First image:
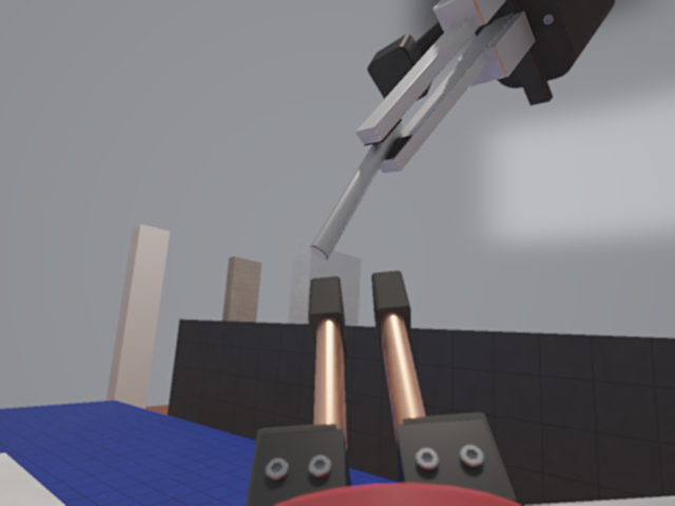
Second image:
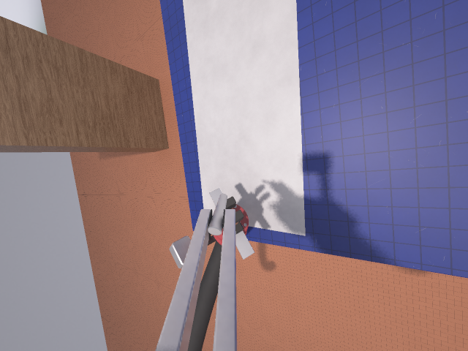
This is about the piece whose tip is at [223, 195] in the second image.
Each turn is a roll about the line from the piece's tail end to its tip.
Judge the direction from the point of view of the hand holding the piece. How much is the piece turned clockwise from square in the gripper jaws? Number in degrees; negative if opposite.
15

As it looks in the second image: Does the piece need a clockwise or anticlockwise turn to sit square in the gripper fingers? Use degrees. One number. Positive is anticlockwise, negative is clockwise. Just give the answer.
15
